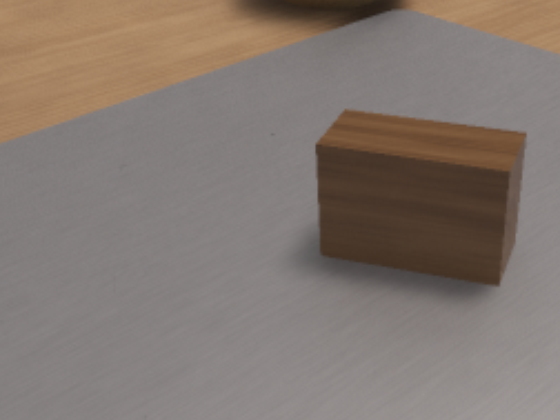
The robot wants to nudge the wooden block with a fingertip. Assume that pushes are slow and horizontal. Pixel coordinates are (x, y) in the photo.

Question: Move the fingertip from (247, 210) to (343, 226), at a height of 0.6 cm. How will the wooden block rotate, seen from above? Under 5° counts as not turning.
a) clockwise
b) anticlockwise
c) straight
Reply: c
